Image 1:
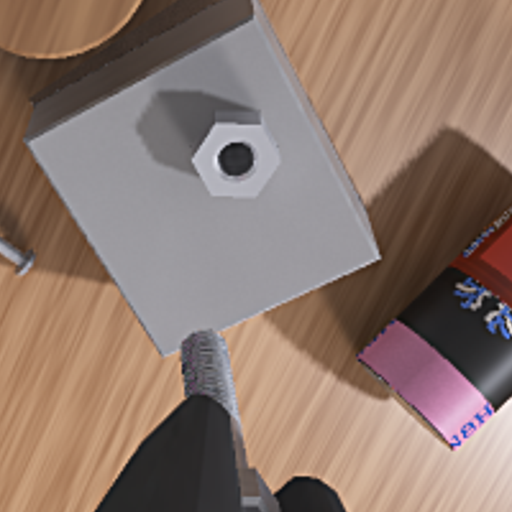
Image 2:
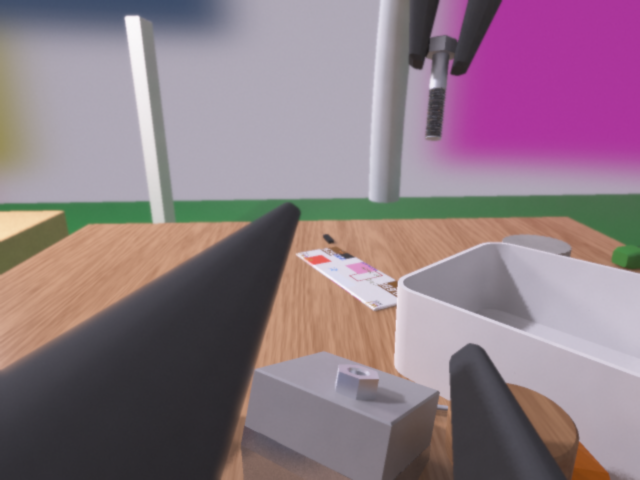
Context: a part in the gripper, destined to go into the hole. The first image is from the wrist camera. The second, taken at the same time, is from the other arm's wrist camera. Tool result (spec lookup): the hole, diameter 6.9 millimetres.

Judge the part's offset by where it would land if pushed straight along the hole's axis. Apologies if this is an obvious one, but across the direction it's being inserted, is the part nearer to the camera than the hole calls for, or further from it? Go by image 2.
nearer

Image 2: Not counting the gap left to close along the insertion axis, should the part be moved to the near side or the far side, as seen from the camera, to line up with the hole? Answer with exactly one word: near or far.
far

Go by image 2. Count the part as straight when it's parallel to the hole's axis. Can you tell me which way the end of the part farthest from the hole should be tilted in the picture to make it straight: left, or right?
Right

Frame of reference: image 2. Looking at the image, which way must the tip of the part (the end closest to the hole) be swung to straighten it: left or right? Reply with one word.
left
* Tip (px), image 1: (203, 348)
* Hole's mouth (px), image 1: (236, 161)
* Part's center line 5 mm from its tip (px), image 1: (206, 371)
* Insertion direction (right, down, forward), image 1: [0.08, -0.51, 0.86]
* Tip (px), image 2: (433, 139)
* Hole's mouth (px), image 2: (358, 371)
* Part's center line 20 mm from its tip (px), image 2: (438, 81)
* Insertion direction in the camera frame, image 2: [-0.17, 0.98, 0.04]
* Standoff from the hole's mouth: 0.0870 m
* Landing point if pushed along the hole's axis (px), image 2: (388, 380)
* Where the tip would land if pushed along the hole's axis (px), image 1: (199, 114)
